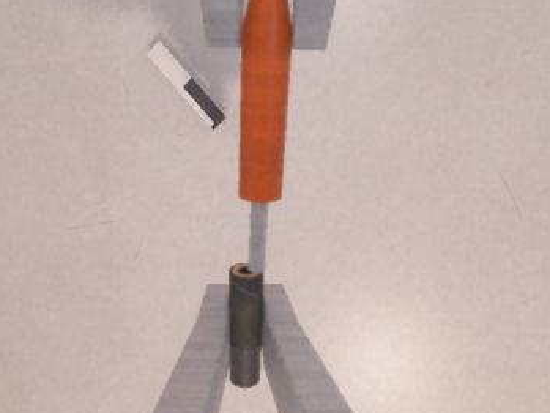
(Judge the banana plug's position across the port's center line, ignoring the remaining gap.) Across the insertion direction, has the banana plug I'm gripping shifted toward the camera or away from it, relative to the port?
It has shifted toward the camera.
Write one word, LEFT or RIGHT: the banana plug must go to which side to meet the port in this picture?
LEFT
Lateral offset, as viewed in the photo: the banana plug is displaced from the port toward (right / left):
Right
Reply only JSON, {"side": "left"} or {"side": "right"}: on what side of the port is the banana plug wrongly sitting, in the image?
{"side": "right"}
